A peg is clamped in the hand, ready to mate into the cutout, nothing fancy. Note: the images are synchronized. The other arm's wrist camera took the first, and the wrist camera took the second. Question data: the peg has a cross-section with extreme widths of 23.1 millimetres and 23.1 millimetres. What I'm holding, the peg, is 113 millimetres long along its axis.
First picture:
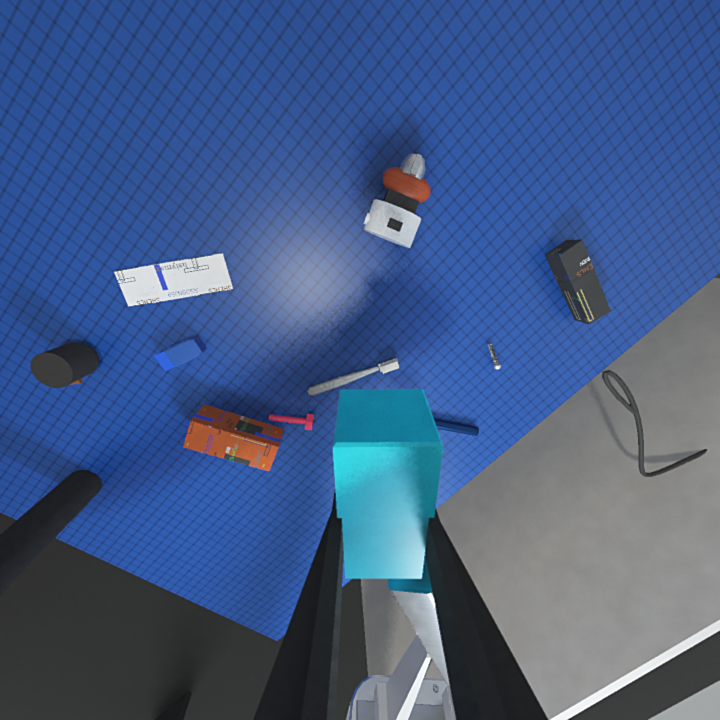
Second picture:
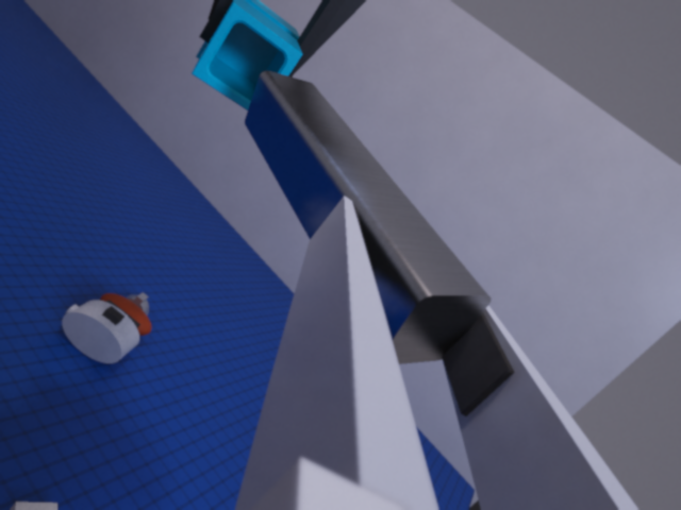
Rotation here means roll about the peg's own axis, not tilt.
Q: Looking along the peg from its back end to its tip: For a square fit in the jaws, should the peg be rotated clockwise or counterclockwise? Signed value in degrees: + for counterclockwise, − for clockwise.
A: -15
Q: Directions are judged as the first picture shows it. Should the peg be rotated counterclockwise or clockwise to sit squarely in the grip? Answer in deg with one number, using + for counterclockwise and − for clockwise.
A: 15
